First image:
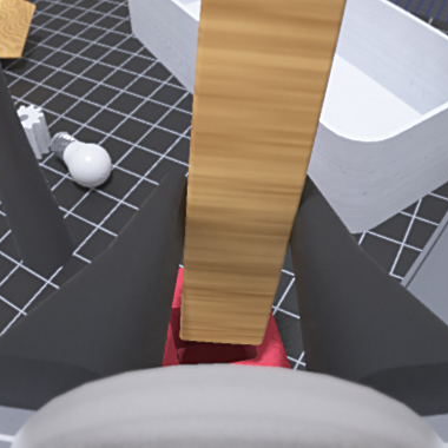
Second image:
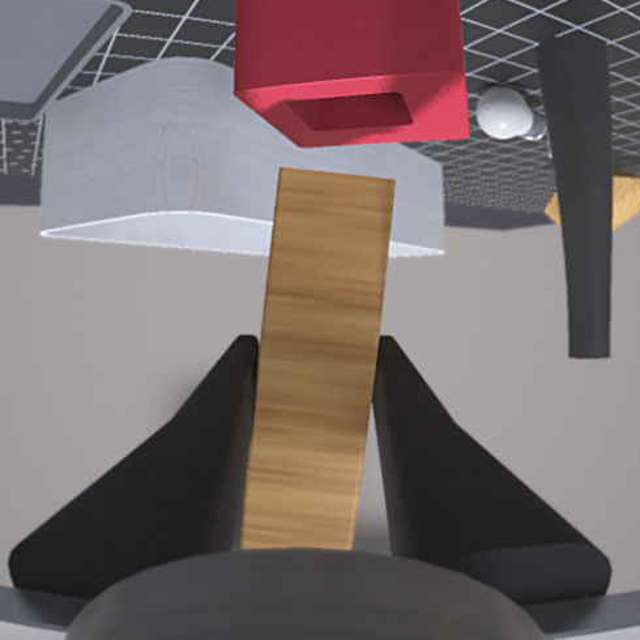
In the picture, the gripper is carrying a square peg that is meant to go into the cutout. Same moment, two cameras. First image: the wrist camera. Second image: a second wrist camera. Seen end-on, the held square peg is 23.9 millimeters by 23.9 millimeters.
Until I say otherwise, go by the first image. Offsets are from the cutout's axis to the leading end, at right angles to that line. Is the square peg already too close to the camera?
Yes
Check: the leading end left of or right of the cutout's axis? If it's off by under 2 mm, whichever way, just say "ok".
right
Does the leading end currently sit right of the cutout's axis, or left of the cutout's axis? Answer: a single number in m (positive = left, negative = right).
-0.0041
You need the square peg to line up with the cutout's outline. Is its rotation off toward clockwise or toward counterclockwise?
It's off toward clockwise.
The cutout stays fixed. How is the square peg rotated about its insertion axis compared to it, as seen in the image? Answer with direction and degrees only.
clockwise 14.5 degrees
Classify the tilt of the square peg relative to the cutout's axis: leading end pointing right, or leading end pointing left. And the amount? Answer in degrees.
left, 7.1°
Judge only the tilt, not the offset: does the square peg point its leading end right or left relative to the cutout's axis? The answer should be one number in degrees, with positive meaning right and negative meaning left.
-7.1
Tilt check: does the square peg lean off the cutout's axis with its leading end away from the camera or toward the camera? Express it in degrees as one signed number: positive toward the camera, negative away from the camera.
1.0
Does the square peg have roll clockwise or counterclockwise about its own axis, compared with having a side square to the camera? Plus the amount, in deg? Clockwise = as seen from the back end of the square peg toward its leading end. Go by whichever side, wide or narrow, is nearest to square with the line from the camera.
counterclockwise, 5.5°
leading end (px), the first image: (222, 308)
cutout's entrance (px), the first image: (211, 332)
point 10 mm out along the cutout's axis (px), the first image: (209, 317)
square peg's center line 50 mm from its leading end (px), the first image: (239, 191)
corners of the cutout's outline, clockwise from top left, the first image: (167, 309), (239, 294), (258, 357), (180, 374)
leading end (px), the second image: (336, 182)
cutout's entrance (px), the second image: (353, 113)
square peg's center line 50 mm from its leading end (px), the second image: (311, 407)
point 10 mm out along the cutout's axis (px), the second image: (354, 156)
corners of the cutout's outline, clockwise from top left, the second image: (283, 101), (401, 91), (414, 124), (314, 131)
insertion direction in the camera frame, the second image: [-0.01, -1.00, 0.02]
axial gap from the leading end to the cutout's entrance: 0.0161 m
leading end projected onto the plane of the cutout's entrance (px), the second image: (335, 112)
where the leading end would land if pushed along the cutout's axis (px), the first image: (224, 334)
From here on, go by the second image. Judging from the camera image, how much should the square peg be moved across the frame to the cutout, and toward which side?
4.1 mm toward the right
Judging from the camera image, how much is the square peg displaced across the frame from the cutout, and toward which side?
4.1 mm toward the left
